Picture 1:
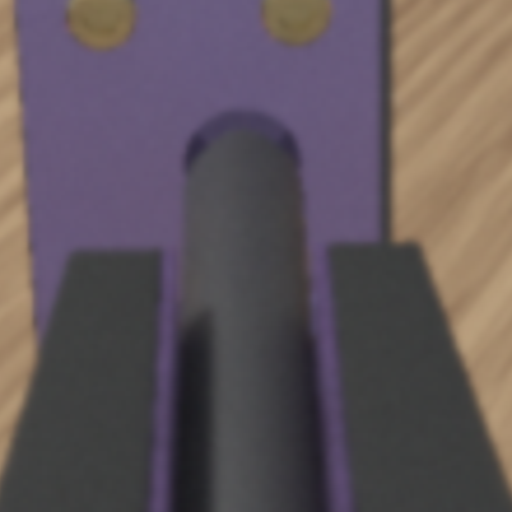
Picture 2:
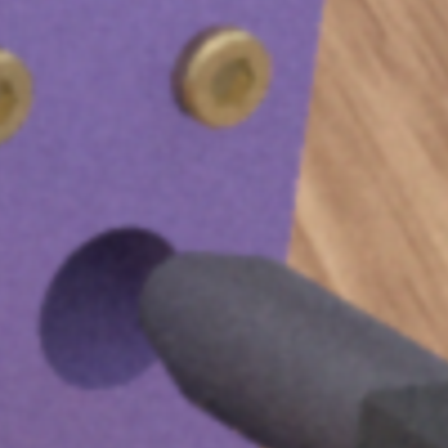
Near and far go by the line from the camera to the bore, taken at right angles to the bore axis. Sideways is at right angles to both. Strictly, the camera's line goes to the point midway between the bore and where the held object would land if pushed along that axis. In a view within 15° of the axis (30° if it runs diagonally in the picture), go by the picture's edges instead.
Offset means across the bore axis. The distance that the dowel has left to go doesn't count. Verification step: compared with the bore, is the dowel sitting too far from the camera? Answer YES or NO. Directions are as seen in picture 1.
NO
